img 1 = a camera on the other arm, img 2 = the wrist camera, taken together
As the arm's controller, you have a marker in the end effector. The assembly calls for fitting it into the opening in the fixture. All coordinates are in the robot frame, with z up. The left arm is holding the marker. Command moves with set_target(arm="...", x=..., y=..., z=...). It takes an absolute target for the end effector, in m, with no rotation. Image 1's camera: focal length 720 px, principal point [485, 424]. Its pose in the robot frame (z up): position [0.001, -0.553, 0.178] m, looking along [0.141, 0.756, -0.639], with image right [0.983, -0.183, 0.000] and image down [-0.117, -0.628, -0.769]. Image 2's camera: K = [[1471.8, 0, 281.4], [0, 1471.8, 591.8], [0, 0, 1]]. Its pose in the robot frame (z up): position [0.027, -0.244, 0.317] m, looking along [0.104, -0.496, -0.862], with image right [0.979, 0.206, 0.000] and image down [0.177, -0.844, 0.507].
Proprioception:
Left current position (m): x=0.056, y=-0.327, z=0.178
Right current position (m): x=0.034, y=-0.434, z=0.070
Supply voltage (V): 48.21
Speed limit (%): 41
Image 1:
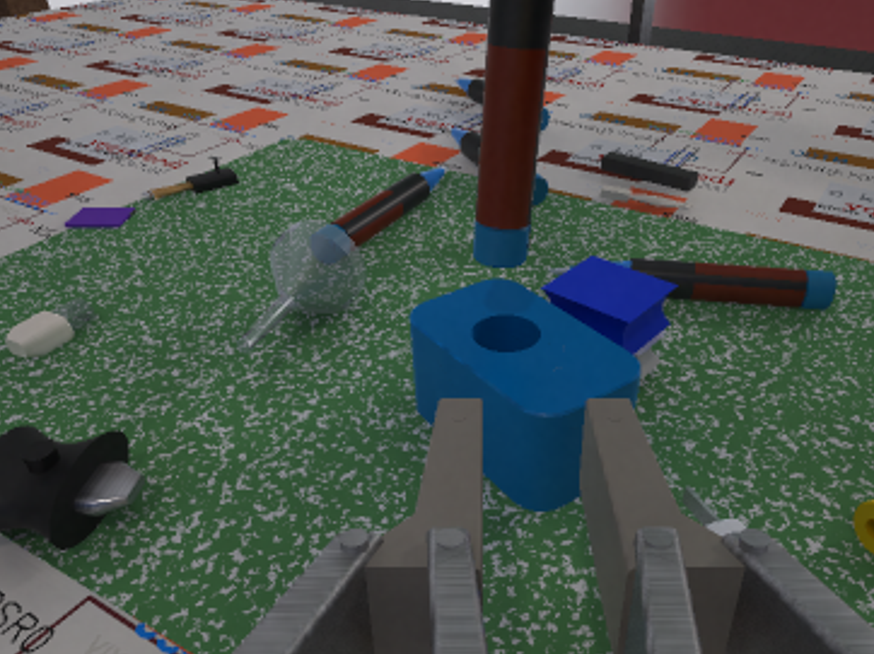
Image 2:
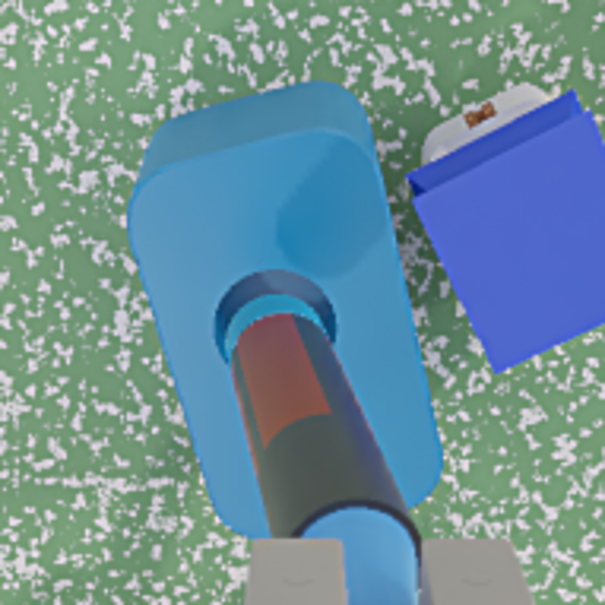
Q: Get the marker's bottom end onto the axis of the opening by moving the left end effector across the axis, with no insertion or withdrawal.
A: set_target(arm="left", x=0.057, y=-0.334, z=0.178)
